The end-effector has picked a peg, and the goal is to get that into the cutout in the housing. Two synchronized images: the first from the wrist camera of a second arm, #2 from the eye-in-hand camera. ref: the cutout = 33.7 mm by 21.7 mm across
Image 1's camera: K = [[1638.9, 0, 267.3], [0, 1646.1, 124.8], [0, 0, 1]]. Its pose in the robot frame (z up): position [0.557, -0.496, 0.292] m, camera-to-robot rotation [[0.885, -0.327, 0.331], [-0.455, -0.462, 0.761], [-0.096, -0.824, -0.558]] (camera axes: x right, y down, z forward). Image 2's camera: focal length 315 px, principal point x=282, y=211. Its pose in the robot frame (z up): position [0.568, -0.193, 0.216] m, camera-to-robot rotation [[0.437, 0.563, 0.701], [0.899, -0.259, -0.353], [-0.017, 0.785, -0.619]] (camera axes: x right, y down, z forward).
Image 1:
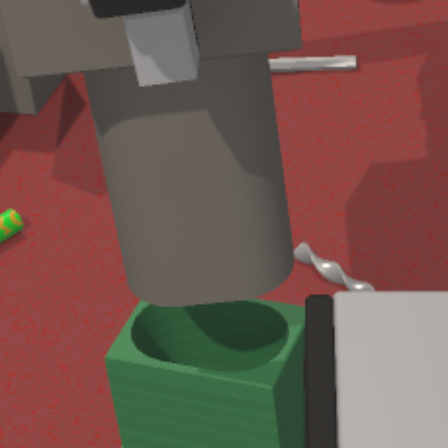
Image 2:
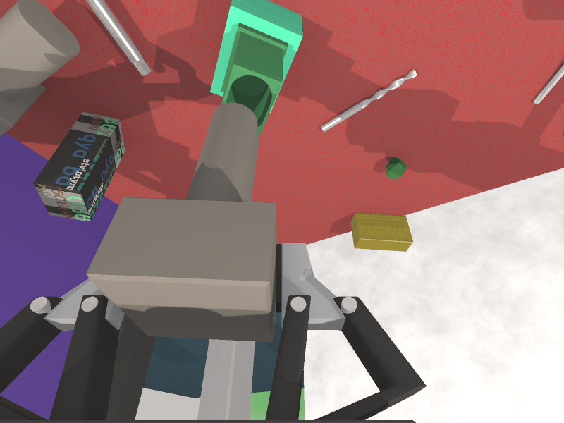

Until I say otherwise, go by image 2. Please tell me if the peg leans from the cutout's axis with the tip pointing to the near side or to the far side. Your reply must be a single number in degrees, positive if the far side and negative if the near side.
+0.4
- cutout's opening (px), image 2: x=247, y=105
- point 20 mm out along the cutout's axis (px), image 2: x=243, y=129
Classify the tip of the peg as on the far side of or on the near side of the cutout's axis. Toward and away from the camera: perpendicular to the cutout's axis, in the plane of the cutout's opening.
far side
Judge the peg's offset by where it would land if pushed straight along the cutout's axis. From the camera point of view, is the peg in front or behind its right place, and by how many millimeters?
Behind, 3 mm
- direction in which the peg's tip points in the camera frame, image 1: [0.11, 0.81, 0.58]
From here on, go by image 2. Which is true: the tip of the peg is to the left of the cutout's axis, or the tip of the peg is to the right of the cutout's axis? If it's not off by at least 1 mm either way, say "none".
left
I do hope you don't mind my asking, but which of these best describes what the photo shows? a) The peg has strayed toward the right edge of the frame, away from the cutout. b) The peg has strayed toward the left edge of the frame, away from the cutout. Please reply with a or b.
b
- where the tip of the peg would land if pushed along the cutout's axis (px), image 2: x=240, y=109
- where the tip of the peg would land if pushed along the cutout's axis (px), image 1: x=221, y=342
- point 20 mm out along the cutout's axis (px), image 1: x=197, y=255
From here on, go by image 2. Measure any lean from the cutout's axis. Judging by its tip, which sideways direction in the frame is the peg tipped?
Right
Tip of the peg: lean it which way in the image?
Left
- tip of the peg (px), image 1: x=210, y=266
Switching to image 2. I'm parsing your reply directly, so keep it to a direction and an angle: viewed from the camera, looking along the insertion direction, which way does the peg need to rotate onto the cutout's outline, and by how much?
clockwise 21.6°
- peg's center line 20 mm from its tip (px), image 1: x=196, y=187
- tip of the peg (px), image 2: x=236, y=133
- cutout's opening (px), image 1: x=209, y=331
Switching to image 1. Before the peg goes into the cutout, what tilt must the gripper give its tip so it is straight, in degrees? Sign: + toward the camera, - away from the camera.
+1.6°
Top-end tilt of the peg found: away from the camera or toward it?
The top end is tilted 1.6° toward the camera.
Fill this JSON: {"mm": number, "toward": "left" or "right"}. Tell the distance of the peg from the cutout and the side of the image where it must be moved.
{"mm": 2, "toward": "left"}
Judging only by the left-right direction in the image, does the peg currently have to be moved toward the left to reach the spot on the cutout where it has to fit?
Yes
